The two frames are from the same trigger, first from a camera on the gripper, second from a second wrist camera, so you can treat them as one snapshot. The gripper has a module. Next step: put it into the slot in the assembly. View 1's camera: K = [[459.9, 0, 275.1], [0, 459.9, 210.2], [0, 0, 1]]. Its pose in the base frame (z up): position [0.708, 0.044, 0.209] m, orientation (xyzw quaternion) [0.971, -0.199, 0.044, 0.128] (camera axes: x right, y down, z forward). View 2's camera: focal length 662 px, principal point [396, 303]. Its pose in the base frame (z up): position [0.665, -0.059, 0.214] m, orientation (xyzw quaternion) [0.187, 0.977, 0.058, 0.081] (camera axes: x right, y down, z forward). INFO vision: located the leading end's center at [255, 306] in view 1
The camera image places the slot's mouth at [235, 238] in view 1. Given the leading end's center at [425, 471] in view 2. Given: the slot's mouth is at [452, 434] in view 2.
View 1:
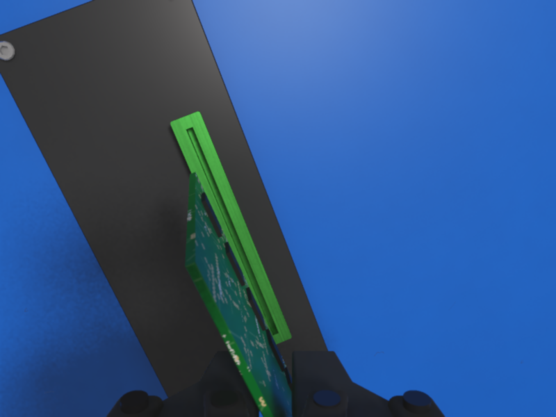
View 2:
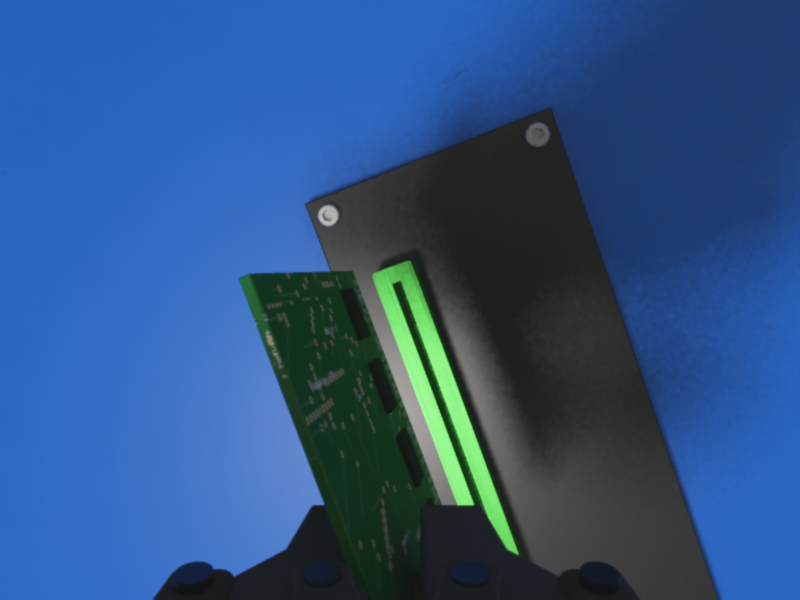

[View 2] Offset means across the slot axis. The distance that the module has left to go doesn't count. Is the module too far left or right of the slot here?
left
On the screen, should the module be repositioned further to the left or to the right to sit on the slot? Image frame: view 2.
It should be repositioned further to the right.
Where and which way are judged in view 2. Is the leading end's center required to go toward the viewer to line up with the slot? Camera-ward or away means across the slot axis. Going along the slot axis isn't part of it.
No
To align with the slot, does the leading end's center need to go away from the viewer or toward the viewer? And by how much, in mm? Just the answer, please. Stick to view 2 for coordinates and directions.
Away, 6.8 mm
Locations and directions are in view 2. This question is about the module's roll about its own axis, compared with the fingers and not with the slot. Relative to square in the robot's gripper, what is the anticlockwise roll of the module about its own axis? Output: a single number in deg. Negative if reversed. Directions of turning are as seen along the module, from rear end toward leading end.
21
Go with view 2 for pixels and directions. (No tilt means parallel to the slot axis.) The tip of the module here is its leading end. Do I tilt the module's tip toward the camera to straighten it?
Yes.
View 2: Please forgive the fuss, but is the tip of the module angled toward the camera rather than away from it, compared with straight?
No
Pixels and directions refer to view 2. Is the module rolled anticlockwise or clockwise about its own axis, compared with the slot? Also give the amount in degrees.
Anticlockwise, 1°
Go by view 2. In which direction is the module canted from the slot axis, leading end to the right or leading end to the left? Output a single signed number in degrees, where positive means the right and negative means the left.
2
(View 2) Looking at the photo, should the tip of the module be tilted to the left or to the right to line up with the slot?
To the left.
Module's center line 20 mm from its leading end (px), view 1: [265, 347]
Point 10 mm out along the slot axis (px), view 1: [236, 246]
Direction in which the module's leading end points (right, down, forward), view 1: [-0.16, -0.32, 0.93]
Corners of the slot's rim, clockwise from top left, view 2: [393, 288], [402, 284], [510, 575], [501, 577]
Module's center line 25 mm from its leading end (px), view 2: [407, 517]
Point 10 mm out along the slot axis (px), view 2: [450, 447]
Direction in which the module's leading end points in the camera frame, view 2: [0.16, -0.05, 0.99]
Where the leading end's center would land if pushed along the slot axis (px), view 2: [440, 406]
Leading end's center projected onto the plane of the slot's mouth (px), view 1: [244, 256]
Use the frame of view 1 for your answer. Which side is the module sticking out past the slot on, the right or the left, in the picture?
right
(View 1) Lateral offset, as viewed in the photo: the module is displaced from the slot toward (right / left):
Right
